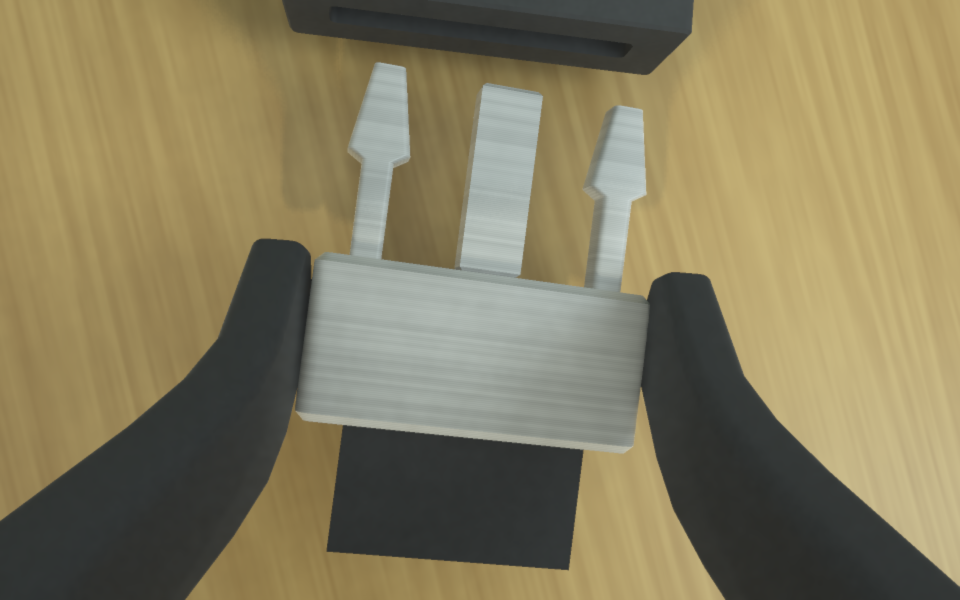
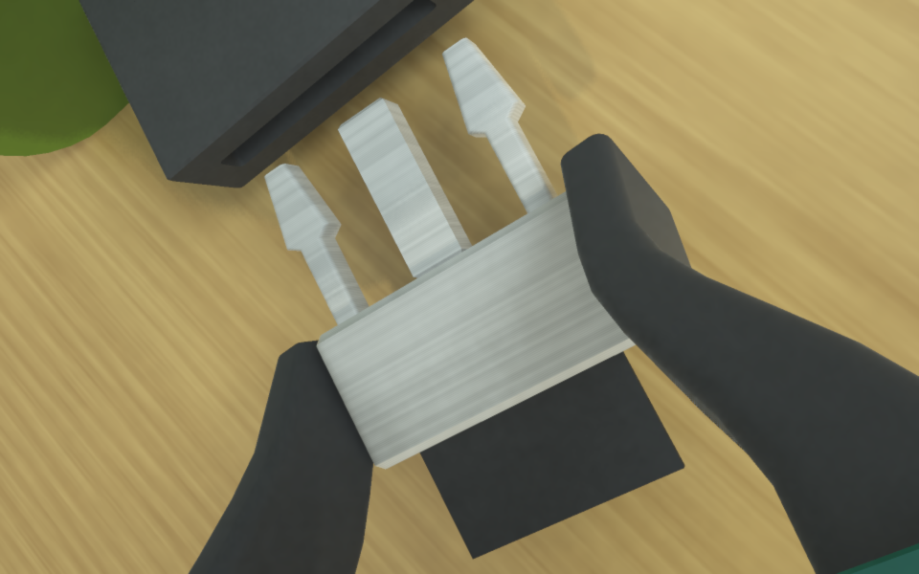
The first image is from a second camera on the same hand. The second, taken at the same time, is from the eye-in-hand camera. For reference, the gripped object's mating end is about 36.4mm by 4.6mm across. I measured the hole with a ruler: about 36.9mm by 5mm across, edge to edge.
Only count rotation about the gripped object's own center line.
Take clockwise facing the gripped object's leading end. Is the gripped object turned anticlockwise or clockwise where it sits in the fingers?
Anticlockwise
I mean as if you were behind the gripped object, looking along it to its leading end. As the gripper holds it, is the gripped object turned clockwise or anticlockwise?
Clockwise
